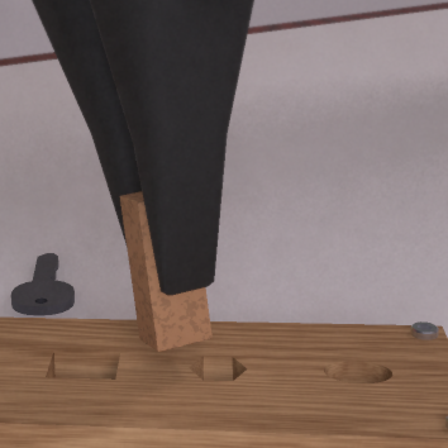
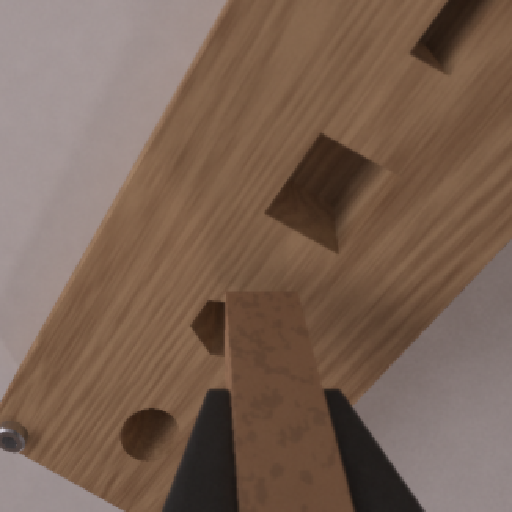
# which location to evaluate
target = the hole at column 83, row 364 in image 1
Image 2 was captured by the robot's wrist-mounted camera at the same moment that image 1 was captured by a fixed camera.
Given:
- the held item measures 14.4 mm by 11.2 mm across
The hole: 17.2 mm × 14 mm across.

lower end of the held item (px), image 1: (175, 339)
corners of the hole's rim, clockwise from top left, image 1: (53, 350), (120, 352), (115, 379), (45, 377)
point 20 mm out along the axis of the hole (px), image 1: (80, 290)
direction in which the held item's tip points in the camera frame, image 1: [0.15, 0.98, 0.14]
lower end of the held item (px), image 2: (260, 328)
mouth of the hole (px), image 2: (330, 196)
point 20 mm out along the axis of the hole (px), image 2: (342, 291)
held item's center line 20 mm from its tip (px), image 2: (279, 457)
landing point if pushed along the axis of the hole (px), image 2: (262, 294)
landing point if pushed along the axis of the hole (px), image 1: (176, 365)
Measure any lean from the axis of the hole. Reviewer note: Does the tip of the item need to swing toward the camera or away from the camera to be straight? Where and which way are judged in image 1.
The tip needs to swing 8° away from the camera.
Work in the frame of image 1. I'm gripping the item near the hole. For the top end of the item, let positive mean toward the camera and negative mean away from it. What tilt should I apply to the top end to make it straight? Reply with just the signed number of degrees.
8
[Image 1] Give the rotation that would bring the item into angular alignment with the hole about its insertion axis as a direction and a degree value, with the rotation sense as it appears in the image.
clockwise 28 deg
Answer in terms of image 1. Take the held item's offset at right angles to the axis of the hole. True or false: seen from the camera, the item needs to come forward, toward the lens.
False
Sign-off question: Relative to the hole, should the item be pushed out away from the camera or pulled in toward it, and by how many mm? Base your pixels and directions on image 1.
Out away from the camera, 1.4 mm
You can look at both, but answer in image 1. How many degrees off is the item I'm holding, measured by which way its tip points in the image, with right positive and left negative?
6°
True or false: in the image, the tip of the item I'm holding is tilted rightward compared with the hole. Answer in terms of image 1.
True
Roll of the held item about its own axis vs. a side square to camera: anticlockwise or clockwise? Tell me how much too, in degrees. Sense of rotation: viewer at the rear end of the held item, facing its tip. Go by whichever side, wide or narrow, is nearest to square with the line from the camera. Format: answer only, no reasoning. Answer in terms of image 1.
anticlockwise, 22 deg
